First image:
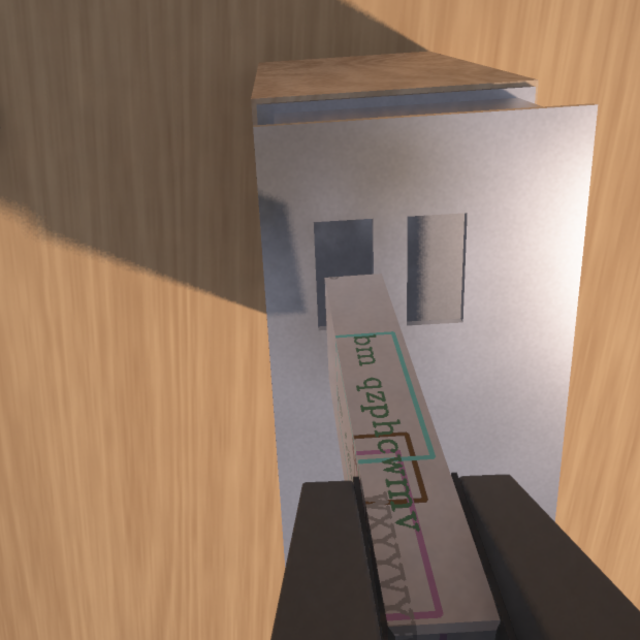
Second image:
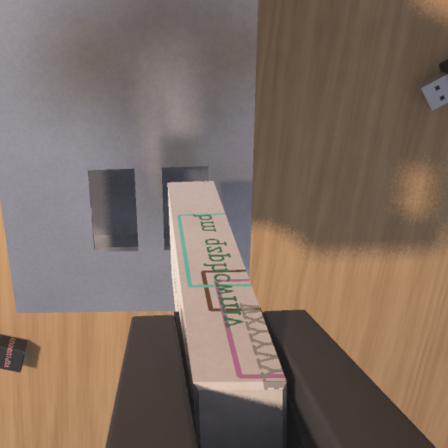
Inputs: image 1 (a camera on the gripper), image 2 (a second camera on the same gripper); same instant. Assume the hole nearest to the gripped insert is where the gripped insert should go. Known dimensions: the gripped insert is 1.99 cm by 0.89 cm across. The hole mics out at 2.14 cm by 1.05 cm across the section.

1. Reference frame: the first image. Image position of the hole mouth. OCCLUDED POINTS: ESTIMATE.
(344, 276)

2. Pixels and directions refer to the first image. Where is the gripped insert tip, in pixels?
(353, 326)

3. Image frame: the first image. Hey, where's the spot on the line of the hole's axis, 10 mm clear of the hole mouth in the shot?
(351, 299)

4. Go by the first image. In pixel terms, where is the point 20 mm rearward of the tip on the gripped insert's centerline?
(373, 409)

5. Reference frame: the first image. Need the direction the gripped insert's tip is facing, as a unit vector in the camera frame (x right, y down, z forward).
[-0.01, -0.44, 0.90]

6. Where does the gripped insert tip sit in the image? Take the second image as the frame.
(191, 227)

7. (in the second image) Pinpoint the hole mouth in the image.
(186, 209)

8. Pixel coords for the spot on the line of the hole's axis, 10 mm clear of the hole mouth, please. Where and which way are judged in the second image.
(190, 233)

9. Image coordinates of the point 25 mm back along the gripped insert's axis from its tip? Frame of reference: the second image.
(205, 295)

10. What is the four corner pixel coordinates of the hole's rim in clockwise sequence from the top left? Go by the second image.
(161, 167), (209, 165), (209, 249), (164, 250)

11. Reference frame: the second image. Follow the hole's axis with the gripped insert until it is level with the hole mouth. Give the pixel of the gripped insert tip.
(186, 196)

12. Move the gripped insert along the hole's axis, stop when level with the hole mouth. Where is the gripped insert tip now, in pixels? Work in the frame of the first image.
(345, 293)

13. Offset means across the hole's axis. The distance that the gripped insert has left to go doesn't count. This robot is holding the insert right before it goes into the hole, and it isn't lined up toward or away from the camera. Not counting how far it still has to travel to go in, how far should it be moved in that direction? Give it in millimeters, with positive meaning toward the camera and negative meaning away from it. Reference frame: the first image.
+3.4 mm

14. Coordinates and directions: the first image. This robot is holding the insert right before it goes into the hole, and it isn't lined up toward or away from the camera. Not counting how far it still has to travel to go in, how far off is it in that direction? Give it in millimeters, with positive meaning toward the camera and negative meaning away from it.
-3.4 mm

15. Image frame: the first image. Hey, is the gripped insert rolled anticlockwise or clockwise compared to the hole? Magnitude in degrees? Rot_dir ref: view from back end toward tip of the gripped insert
1° anticlockwise

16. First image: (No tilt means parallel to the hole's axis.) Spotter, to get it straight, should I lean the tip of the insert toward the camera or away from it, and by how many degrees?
Away from the camera, 7°

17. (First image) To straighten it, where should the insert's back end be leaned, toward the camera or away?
It should be leaned toward the camera.

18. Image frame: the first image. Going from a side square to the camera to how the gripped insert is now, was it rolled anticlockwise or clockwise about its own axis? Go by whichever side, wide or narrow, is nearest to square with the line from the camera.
Clockwise
